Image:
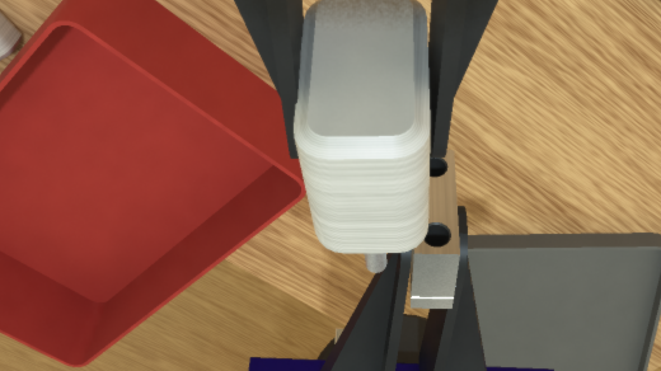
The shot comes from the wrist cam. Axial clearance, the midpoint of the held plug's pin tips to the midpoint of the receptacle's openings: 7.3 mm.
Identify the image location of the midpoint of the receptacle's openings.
(435, 199)
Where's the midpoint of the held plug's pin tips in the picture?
(377, 222)
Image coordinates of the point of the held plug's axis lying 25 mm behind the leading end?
(371, 158)
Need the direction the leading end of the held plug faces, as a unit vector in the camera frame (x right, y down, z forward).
[0.04, 0.60, 0.80]
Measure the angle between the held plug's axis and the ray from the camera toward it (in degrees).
28
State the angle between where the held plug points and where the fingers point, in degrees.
6
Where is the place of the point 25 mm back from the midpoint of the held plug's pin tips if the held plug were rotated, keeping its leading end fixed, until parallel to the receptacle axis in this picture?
(377, 147)
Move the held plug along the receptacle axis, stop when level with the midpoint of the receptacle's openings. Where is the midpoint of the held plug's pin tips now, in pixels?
(376, 241)
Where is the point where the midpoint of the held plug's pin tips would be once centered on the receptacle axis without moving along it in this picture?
(437, 179)
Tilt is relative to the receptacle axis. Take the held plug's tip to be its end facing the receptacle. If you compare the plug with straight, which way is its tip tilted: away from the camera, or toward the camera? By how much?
Away from the camera, 6 degrees
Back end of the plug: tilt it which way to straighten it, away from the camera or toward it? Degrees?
Away from the camera, 6°
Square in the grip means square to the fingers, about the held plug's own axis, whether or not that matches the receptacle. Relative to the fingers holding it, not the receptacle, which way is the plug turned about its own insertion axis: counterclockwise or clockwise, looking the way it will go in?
Clockwise
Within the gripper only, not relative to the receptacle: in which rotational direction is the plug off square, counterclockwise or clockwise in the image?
Clockwise
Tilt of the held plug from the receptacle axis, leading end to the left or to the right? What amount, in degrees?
2° right
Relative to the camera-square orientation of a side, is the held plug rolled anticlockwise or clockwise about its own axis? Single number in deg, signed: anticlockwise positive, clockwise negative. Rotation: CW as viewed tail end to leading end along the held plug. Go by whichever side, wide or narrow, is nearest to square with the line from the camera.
-5
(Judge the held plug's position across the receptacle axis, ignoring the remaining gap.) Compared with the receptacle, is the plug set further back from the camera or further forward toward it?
Further forward
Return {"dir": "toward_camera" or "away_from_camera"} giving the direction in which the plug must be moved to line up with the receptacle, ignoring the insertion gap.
{"dir": "away_from_camera"}
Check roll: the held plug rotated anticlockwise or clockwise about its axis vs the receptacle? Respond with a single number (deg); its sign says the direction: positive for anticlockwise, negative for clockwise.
0
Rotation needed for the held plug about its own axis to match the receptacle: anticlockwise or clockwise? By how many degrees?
0°
